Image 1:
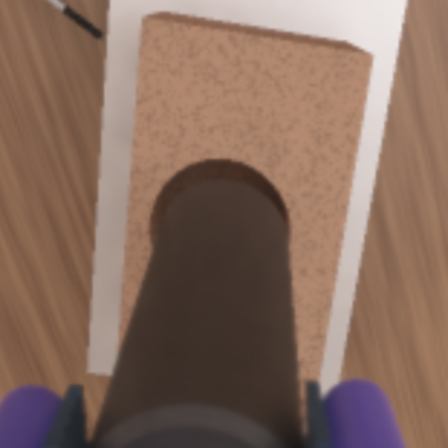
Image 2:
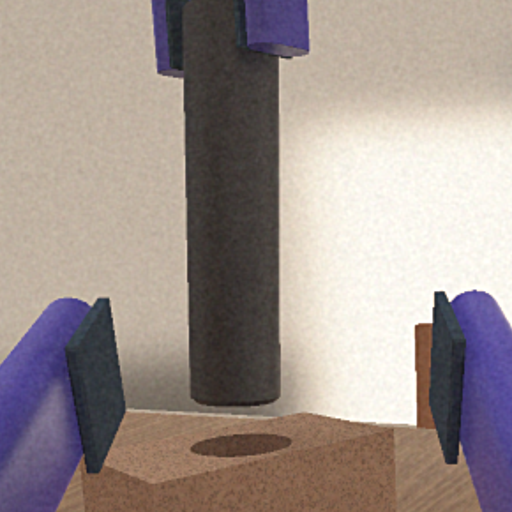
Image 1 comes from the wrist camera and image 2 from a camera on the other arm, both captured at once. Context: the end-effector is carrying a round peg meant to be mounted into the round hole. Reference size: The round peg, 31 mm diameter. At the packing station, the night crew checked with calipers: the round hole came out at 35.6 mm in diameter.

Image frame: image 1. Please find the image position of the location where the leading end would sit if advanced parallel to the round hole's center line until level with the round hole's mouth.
[224, 231]

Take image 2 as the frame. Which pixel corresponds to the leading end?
[235, 401]

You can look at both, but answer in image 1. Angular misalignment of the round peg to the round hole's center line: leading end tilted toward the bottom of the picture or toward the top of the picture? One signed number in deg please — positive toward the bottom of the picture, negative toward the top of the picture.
-3

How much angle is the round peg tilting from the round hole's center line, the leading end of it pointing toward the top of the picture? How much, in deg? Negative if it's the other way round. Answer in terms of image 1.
3

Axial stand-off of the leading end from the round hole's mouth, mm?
15.3 mm

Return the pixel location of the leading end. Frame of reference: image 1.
[223, 244]

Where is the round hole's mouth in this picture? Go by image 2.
[241, 444]

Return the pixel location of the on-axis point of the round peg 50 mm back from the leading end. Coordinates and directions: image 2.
[233, 254]

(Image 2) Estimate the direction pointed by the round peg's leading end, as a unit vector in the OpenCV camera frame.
[-0.01, 0.99, 0.15]

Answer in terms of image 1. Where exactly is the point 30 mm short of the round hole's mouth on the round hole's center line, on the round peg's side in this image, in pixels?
[217, 260]

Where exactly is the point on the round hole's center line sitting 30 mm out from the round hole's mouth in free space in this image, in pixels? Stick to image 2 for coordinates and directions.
[235, 359]

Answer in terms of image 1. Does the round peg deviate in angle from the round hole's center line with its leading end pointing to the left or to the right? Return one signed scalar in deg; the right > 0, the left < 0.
1

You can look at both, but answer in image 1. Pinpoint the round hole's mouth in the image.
[220, 232]

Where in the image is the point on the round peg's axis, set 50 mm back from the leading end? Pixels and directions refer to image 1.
[215, 315]

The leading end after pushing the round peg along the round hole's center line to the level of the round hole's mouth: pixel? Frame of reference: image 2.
[238, 444]
